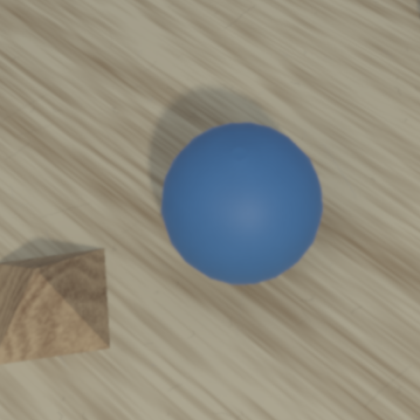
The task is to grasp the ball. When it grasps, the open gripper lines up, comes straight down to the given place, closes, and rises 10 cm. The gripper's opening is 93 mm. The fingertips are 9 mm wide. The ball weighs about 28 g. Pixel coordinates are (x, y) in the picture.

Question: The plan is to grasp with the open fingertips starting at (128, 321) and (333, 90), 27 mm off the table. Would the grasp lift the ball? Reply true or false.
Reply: true
